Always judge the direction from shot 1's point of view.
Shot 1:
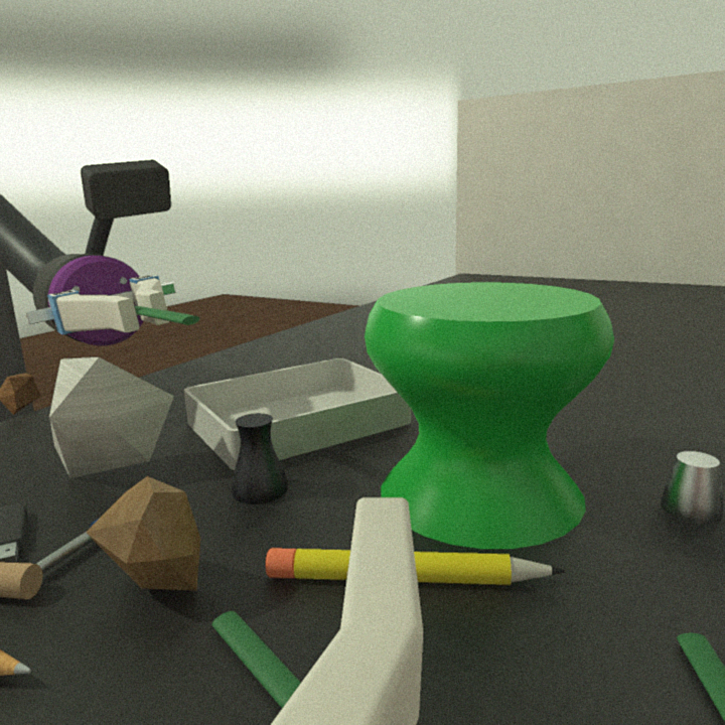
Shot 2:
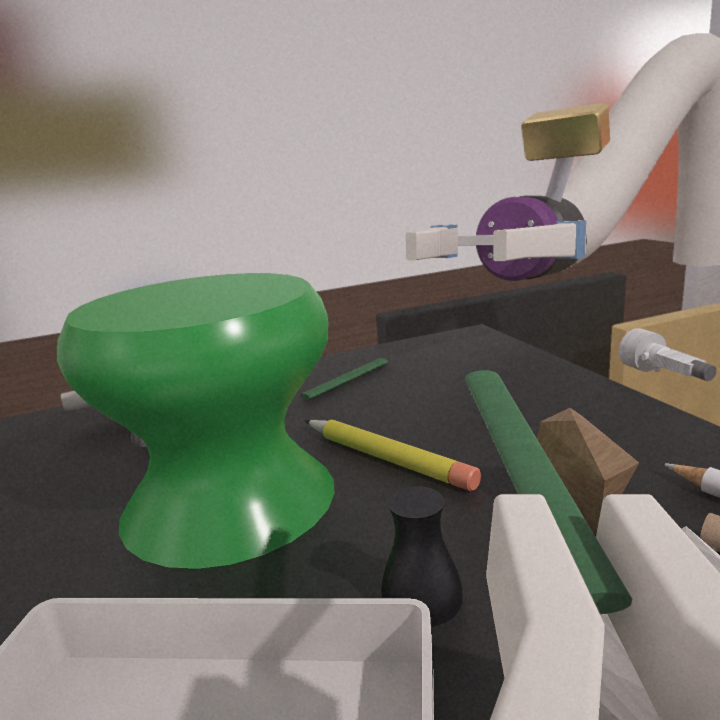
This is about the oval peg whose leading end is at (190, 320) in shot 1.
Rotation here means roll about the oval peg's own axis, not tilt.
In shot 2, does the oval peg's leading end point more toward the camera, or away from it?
Away
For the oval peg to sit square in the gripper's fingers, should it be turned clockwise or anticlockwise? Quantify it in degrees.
2° anticlockwise
